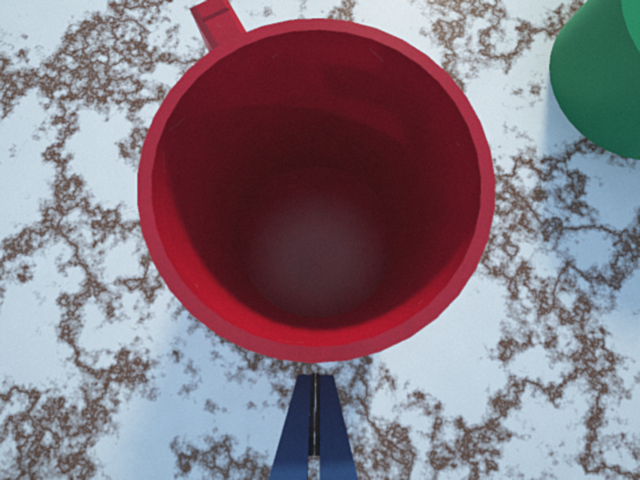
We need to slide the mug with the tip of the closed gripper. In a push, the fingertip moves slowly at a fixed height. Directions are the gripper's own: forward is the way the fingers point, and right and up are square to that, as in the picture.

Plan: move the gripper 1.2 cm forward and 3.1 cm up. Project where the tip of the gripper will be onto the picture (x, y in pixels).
[317, 288]

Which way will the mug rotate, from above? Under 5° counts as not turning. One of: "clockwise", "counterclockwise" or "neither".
neither

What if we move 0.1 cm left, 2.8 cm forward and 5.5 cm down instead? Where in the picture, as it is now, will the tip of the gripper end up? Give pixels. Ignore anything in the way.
[311, 447]

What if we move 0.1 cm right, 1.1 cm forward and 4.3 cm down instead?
[315, 456]
